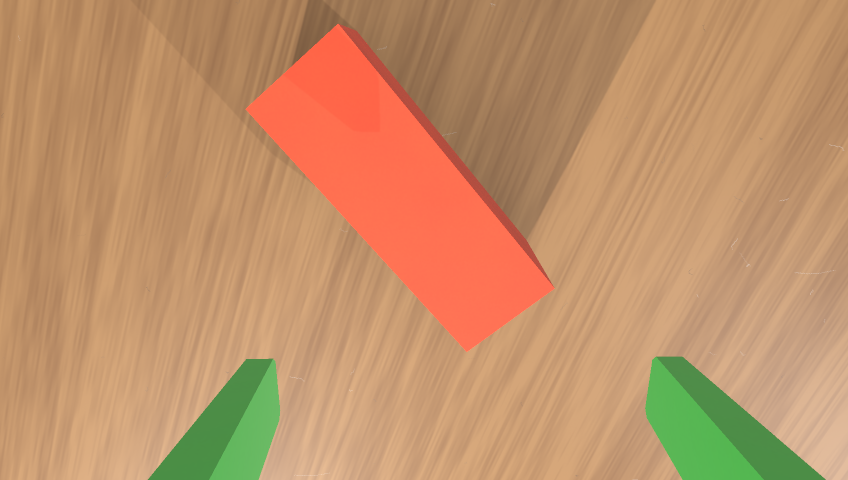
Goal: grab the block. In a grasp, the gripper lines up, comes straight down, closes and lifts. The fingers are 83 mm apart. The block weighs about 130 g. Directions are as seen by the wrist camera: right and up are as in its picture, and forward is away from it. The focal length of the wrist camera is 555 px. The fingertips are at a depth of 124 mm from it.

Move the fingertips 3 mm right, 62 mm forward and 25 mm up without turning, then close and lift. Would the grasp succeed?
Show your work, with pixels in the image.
Open fingertips: (335, 263) and (582, 262)
Their height above the table: 22 mm
Way in: clear.
The fingers overlap it by 23 mm from their tips.
Width at the pads: 49 mm
Once gripped, the pads press on it about 10° from head-on.
Weight: about 130 g
Center of mass: (409, 185), 33 mm horizontally from the middle of where it's gripped
The pads can hold that.
Answer: Yes.
